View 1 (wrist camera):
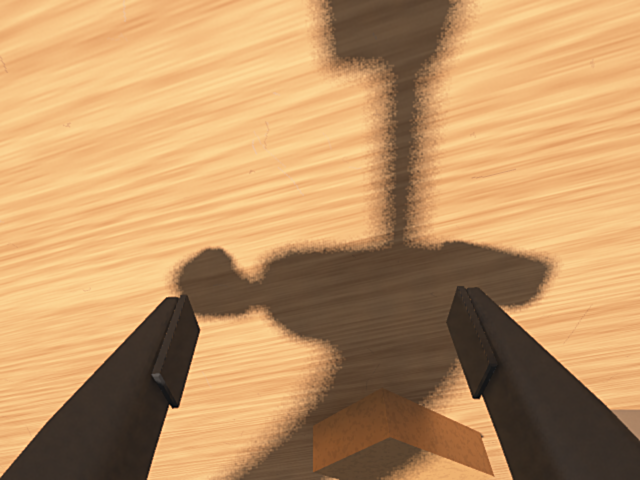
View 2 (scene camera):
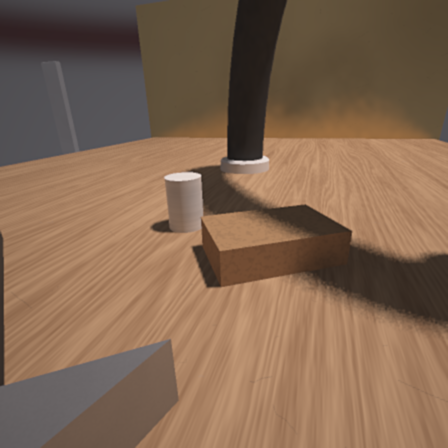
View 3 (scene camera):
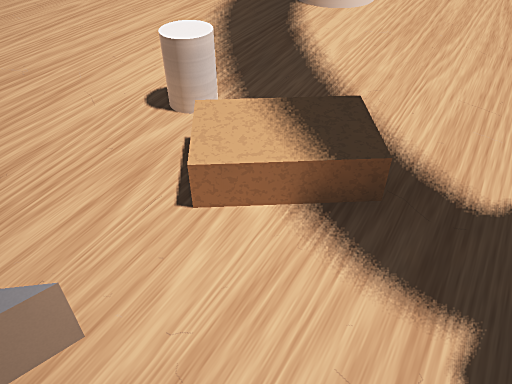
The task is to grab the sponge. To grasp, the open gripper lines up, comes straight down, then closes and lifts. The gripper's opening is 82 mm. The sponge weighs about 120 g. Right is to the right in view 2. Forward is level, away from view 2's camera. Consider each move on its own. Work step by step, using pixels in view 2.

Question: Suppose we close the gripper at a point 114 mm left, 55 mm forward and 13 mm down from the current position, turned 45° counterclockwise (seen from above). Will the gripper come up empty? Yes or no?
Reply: Open fingertips: [301, 213] and [358, 255]
Their height above the table: 16 mm
Way in: clear.
The fingers overlap it by 11 mm from their tips.
Width at the pads: 60 mm
Once gripped, the pads press on it head-on.
Weight: about 120 g
Center of mass: [270, 239], 44 mm horizontally from the middle of where it's gripped
The pads can hold that.
Answer: No

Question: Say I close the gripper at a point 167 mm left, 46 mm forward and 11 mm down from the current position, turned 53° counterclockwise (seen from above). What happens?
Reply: Open fingertips: [237, 217] and [288, 260]
Their height above the table: 17 mm
Way in: clear.
The fingers overlap it by 9 mm from their tips.
Width at the pads: 62 mm
Once gripped, the pads press on it about 5° from head-on.
Weight: about 120 g
Center of mass: [270, 239], 9 mm horizontally from the middle of where it's gripped
The pads can hold that.
Answer: It's held firmly, and lifts cleanly.

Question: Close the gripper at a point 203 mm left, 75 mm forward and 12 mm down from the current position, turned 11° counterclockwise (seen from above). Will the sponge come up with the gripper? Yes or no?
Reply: Open fingertips: [189, 242] and [229, 207]
Their height above the table: 17 mm
Way in: clear.
The fingers overlap it by 10 mm from their tips.
They meet a corner or a slope.
That's too steep for friction to hold.
Answer: No

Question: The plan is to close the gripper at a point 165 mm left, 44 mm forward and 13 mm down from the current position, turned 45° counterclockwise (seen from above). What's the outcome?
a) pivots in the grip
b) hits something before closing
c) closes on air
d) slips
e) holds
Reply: Open fingertips: [246, 218] and [284, 265]
Their height above the table: 16 mm
Way in: clear.
The fingers overlap it by 11 mm from their tips.
Width at the pads: 61 mm
Once gripped, the pads press on it head-on.
Weight: about 120 g
Center of mass: [270, 239], 7 mm horizontally from the middle of where it's gripped
The pads can hold that.
Answer: e
